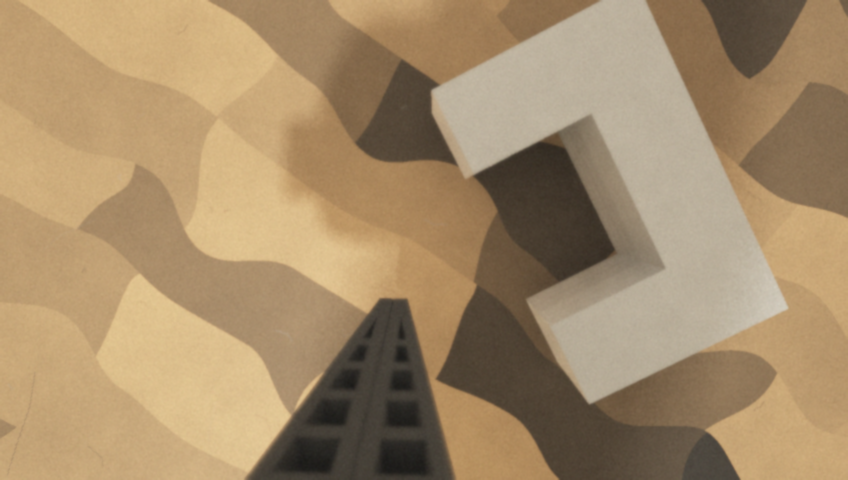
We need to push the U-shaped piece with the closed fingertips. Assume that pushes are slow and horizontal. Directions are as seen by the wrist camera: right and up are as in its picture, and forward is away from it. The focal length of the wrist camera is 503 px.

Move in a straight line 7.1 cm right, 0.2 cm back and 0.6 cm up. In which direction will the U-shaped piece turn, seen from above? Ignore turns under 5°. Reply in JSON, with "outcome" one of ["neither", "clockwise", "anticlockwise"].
{"outcome": "anticlockwise"}

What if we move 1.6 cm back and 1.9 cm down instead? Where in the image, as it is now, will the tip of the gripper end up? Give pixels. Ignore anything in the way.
[389, 403]

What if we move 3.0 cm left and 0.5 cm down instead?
[281, 334]

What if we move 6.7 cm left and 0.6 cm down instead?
[143, 338]
